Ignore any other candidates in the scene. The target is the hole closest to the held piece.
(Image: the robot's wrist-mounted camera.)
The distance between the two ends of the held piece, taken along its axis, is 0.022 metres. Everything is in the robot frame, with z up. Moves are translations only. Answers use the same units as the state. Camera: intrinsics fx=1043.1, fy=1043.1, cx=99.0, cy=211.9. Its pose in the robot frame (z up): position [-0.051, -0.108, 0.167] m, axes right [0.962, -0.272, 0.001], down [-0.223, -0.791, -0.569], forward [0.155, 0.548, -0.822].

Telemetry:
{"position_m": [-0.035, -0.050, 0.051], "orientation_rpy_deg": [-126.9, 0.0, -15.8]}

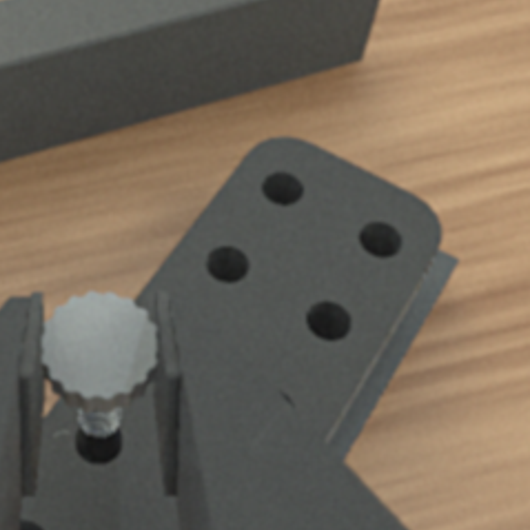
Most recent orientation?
[-126.9, 0.0, -15.8]
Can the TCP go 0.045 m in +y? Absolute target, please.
[-0.035, -0.005, 0.051]
